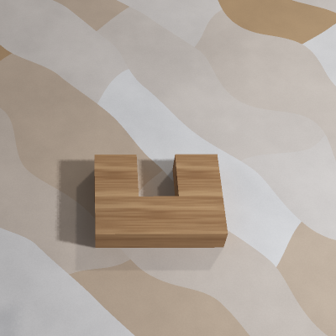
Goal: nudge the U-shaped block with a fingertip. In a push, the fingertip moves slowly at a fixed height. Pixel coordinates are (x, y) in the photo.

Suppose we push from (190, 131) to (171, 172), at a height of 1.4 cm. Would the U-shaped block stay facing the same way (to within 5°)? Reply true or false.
true
